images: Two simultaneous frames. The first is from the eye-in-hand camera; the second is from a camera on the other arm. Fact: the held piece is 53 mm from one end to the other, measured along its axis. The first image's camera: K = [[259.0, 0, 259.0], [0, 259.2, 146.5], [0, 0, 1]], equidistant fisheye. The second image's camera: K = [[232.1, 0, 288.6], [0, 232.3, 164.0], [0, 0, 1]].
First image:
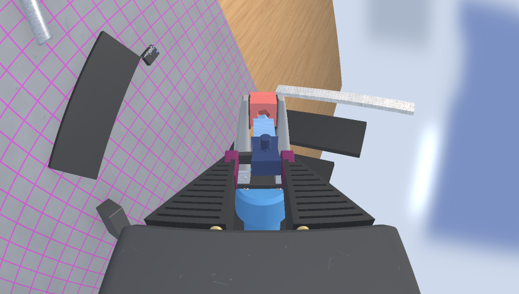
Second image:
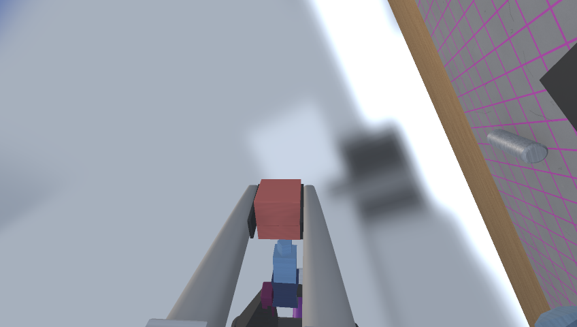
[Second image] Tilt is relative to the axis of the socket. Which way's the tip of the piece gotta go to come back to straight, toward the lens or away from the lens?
Toward
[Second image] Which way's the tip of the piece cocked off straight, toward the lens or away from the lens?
Away
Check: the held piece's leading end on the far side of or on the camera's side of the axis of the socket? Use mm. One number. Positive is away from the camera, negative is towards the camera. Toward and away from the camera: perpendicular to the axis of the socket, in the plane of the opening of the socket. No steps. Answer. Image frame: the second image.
7.1
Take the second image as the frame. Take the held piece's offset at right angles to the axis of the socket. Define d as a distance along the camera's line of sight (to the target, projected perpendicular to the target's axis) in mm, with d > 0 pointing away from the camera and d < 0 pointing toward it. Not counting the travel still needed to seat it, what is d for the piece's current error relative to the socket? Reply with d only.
7.1
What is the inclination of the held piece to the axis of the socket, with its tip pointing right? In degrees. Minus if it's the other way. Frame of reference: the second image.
2.1
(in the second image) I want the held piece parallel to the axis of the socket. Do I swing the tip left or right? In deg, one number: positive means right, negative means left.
-2.1
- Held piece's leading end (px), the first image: (262, 119)
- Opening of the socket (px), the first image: (263, 115)
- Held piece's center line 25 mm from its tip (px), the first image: (264, 139)
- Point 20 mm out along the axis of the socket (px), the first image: (263, 127)
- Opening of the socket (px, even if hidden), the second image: (281, 225)
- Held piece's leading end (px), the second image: (285, 241)
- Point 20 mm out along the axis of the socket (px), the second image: (283, 250)
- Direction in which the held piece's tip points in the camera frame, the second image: [0.00, -0.92, -0.40]
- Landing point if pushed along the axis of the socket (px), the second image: (283, 216)
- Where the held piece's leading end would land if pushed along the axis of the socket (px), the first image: (262, 107)
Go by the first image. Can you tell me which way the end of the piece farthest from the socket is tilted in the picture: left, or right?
Right
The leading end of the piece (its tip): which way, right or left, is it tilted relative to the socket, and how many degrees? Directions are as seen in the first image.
Left, 1.5°
